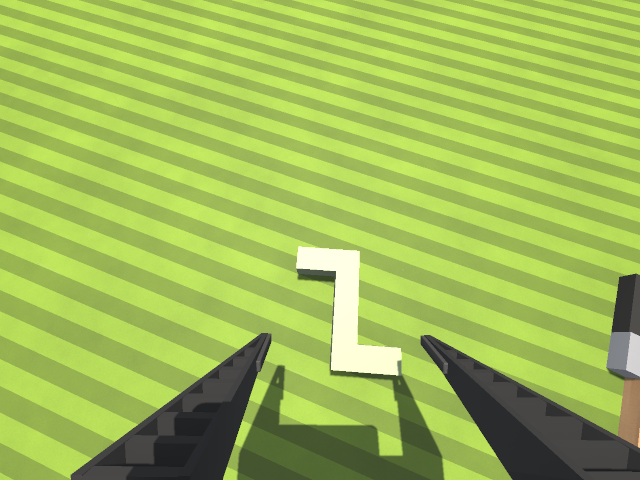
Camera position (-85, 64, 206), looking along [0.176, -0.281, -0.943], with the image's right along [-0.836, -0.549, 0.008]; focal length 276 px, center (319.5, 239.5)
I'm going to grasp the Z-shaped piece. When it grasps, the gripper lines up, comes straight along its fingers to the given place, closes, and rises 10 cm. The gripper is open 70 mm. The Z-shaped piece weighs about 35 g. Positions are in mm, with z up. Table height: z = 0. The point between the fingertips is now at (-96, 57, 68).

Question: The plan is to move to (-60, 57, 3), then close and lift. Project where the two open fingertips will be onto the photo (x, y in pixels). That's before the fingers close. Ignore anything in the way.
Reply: (244, 307) and (342, 308)

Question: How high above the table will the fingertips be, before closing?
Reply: 3 mm

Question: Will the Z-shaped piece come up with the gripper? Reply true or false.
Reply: false

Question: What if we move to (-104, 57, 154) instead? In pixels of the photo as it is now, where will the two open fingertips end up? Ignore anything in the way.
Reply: (227, 363) and (630, 367)

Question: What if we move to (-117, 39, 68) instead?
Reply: (328, 329) and (475, 331)

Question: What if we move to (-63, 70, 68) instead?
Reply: (199, 320) and (345, 322)

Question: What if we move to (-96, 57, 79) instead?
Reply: (266, 336) and (427, 338)

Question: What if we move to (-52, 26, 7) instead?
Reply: (261, 265) and (356, 266)

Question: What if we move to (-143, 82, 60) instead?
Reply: (325, 448) and (482, 450)
